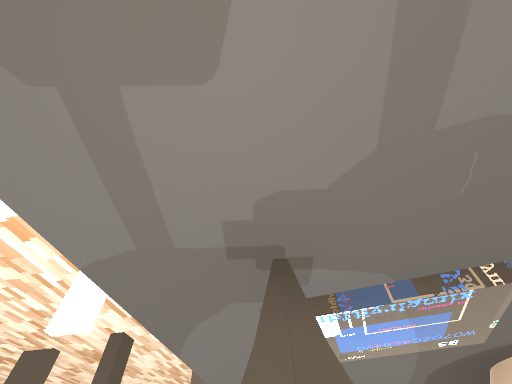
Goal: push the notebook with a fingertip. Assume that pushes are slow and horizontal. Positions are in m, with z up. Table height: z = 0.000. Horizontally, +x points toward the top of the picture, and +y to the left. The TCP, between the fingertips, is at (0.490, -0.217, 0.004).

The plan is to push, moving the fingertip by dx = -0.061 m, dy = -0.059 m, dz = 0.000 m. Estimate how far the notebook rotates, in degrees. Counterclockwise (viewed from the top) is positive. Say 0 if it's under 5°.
0

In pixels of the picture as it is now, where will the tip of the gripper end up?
(369, 319)

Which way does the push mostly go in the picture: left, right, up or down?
right

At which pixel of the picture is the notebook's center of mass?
(380, 325)

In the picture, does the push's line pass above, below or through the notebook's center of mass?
Through it
